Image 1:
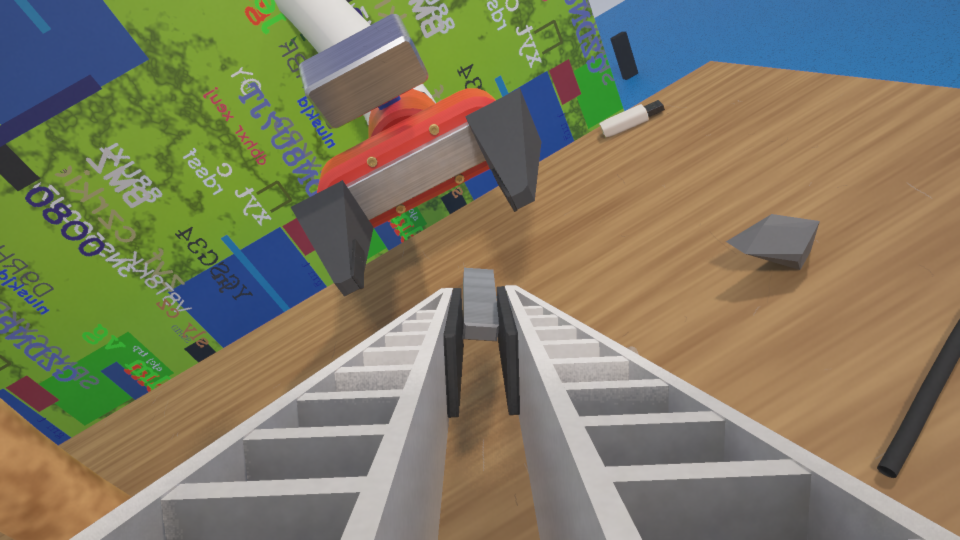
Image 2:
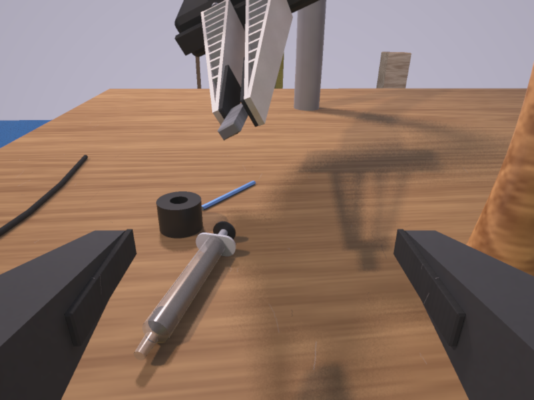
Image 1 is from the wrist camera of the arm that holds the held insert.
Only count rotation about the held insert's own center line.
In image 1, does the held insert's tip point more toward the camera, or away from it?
Away
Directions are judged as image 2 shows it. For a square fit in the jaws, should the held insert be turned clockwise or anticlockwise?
Clockwise
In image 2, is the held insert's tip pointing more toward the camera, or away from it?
Toward
